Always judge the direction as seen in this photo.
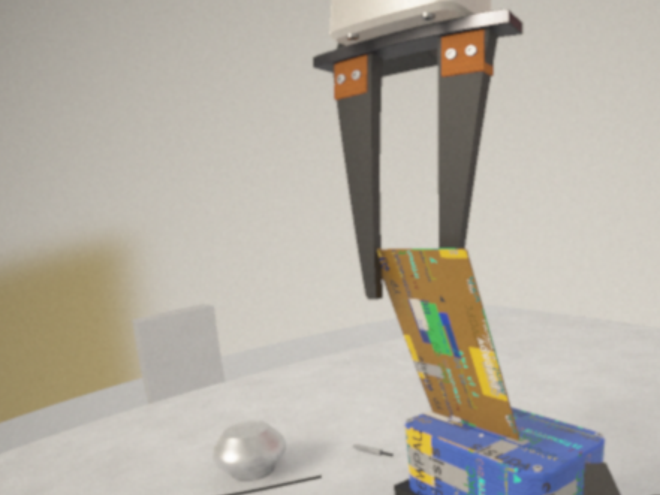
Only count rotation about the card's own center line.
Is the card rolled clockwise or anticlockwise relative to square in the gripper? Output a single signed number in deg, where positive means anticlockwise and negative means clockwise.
-16
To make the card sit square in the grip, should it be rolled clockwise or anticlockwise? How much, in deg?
Anticlockwise, 16°
